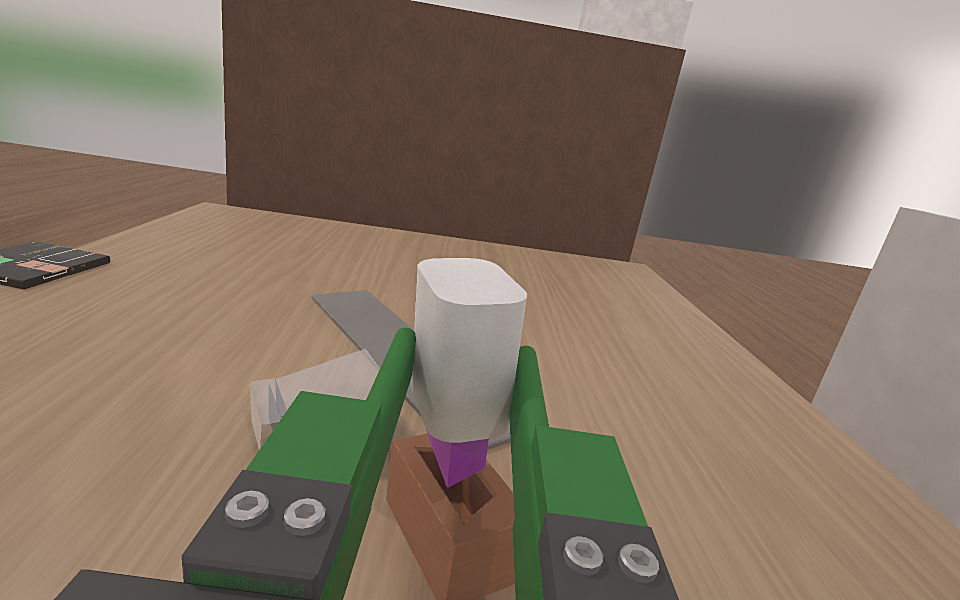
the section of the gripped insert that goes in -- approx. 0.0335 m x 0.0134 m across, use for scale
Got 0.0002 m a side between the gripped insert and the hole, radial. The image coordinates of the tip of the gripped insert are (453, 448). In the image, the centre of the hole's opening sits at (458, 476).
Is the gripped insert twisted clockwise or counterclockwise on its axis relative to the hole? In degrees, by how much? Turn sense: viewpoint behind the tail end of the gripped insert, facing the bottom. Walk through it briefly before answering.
Across its bottom, its midline runs from (433, 451) to (472, 446)
Matched to the hole, that would run from (435, 454) to (471, 443)
So it's rolled about 11° clockwise
=> 11° clockwise
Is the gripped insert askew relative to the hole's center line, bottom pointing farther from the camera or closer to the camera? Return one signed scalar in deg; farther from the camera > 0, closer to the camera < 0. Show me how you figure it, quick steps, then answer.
Bottom at (453, 448)
50 mm back along its center line: (467, 303)
If it were straight, that would be at (477, 302)
The difference has a component of 2.1 px closer to the camera
At about 1.28 px/mm, that's 2.1 / 1.28 = 1.6 mm
Its tail end leans asin(1.6 / 50) = 2° that way, so its bottom points farther from the camera
=> 2
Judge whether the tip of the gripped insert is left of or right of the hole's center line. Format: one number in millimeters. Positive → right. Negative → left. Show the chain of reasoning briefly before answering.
Bottom at (453, 448), hole at (458, 476)
Gap along the axis ≈ 10.9 mm
Pushed straight in, it lands at (449, 476)
Its miss has a component of 9.1 px left
Scale that way ≈ 3.09 px/mm
Offset = 9.1 / 3.09 = 2.9 mm
=> -2.9
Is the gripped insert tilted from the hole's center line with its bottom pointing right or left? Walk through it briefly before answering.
Bottom at (453, 448)
50 mm back along its center line: (467, 303)
If it were straight, that would be at (477, 302)
The difference has a component of 9.3 px left
At about 3.59 px/mm, that's 9.3 / 3.59 = 2.6 mm
Its tail end leans asin(2.6 / 50) = 3° that way, so its bottom points right
=> Right
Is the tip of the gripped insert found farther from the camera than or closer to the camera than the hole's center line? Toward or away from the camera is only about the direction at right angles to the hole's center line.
Closer
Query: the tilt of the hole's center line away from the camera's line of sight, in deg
50
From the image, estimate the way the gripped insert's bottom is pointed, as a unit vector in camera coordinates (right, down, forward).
[-0.10, 0.92, 0.38]
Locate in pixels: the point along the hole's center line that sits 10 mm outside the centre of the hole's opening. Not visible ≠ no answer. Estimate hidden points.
(462, 451)
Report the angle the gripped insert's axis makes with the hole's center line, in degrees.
3
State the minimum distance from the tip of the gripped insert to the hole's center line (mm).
3.0
